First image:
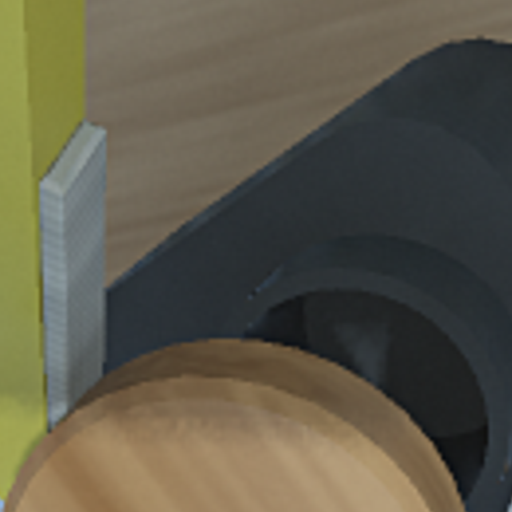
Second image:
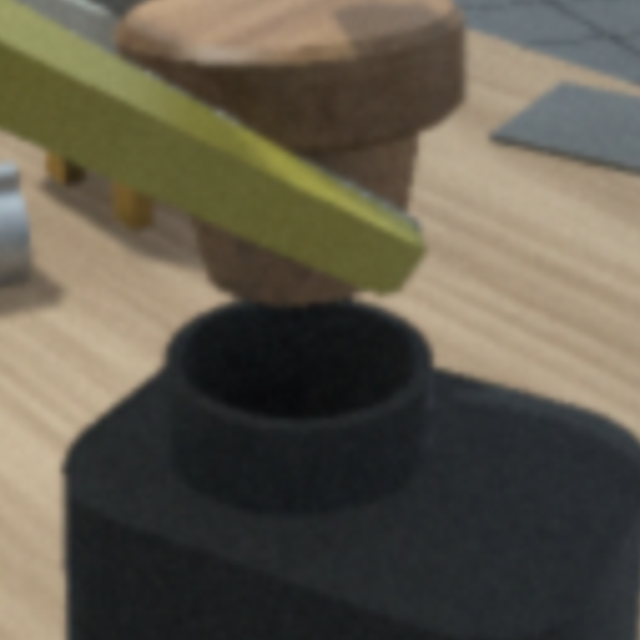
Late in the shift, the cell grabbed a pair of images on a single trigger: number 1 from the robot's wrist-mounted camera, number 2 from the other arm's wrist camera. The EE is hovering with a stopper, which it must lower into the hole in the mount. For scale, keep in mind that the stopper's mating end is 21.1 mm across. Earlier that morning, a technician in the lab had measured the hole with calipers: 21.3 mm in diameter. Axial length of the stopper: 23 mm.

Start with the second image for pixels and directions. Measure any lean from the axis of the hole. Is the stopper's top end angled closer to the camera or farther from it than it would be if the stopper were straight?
It's angled farther from the camera.
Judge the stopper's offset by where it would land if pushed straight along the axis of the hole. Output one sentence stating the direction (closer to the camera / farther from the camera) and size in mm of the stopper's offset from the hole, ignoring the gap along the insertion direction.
The stopper is 2 mm closer to the camera.
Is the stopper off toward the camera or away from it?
toward
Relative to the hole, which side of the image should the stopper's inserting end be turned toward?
Left
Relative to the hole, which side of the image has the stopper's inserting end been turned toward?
Right
